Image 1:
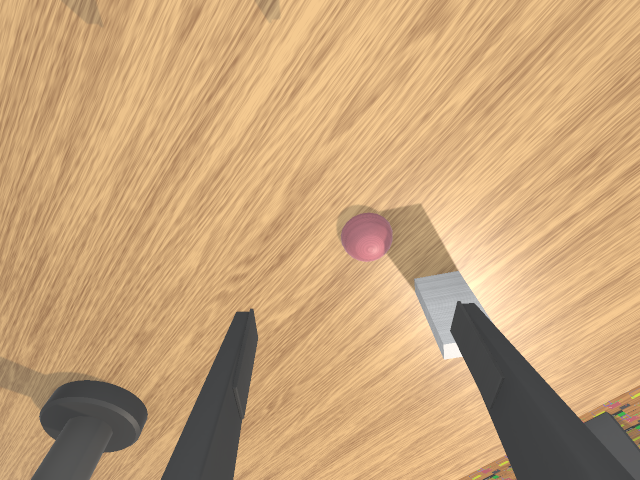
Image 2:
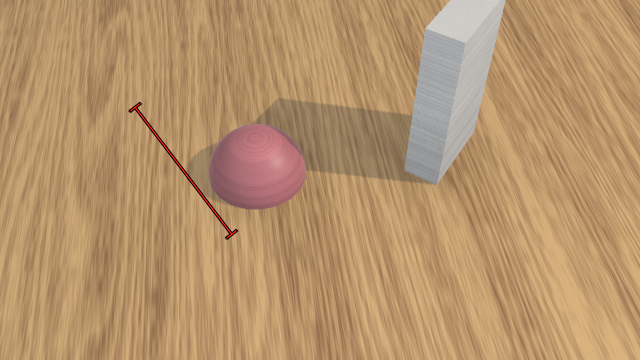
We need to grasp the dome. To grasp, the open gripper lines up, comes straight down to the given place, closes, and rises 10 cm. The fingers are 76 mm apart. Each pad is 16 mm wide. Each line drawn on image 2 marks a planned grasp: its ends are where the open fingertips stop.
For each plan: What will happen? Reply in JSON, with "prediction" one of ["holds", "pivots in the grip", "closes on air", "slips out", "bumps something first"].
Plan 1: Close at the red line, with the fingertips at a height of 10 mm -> {"prediction": "closes on air"}
